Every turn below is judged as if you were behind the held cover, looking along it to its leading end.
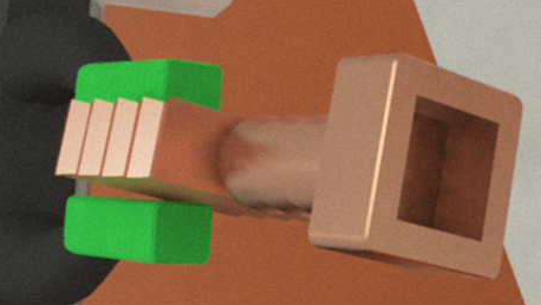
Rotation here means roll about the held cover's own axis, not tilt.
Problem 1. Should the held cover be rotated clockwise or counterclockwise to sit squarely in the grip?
clockwise
